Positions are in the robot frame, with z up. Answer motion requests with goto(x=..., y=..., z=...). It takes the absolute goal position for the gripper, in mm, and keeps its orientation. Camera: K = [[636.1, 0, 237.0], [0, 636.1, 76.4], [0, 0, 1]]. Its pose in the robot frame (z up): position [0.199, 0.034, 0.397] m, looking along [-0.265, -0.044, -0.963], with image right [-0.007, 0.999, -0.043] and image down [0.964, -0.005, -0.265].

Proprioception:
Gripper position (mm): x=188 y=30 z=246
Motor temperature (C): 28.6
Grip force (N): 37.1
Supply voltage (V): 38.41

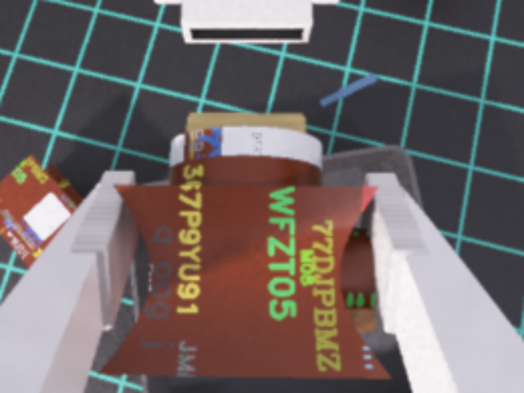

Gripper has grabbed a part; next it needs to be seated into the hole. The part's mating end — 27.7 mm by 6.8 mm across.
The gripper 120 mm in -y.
goto(x=188, y=-90, z=246)
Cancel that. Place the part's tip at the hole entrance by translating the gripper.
goto(x=166, y=30, z=244)
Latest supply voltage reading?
38.41 V
